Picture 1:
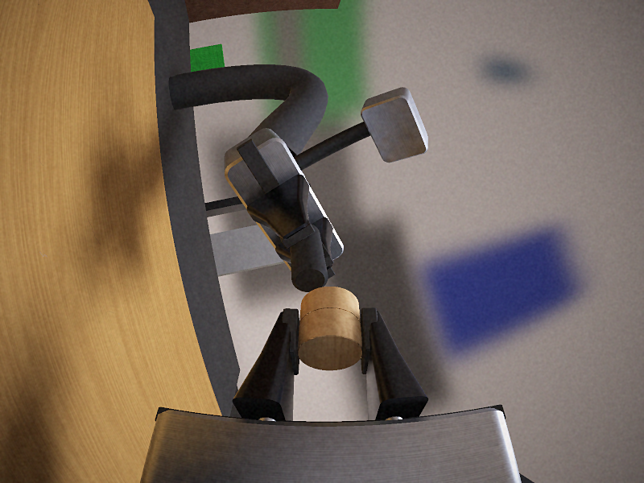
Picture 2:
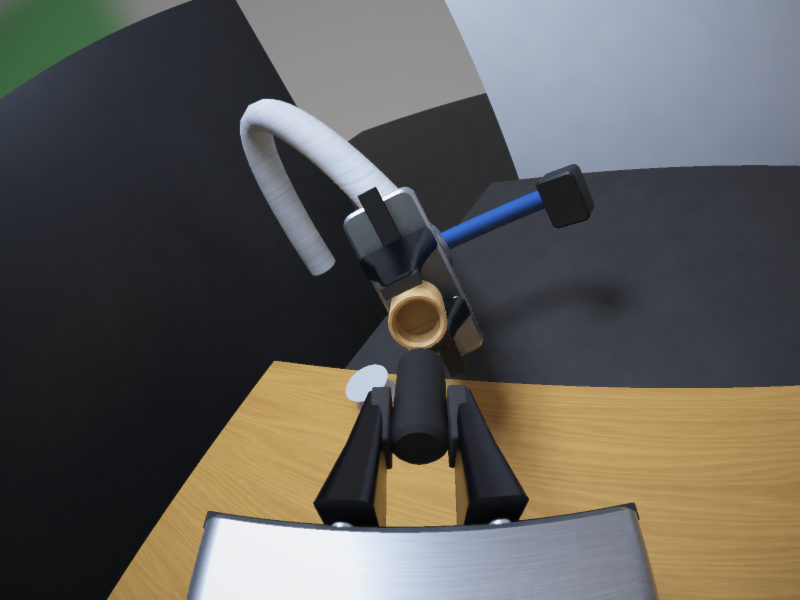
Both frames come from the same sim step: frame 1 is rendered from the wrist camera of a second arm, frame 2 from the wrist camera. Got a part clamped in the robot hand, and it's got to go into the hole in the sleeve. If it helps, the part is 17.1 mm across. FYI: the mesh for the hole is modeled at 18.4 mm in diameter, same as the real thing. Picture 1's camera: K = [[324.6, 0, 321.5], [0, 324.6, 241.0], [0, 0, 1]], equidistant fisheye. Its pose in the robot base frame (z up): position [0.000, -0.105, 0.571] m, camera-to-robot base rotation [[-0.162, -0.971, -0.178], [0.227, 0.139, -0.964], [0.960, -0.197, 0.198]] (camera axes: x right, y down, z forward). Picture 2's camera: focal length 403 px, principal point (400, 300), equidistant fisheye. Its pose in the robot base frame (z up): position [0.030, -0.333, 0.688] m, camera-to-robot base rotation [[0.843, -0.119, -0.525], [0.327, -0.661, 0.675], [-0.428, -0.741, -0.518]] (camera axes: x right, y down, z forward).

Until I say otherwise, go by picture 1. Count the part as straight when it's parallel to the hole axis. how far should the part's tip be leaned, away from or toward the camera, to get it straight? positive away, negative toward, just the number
+5°
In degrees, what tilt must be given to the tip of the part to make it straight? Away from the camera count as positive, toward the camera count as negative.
+5°
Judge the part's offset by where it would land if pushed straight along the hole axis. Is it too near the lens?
No
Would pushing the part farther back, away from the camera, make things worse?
Yes
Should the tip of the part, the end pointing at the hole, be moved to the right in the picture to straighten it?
No
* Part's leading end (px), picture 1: (310, 280)
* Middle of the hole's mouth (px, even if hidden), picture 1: (329, 306)
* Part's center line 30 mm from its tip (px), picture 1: (306, 246)
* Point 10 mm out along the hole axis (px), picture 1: (329, 289)
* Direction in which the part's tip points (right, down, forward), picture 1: [0.10, 0.52, -0.85]
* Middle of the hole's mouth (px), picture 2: (417, 323)
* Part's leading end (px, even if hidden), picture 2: (421, 365)
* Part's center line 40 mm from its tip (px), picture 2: (419, 443)
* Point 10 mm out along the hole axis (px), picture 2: (418, 332)
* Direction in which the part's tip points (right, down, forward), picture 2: [0.06, -0.43, 0.90]
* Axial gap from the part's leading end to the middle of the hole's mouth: 19 mm
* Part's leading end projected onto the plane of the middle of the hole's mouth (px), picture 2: (420, 344)
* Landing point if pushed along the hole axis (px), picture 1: (308, 311)
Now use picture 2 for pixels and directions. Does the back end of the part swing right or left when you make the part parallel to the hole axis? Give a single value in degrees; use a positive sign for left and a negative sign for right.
-2
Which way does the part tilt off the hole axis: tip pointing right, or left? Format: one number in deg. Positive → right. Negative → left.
2
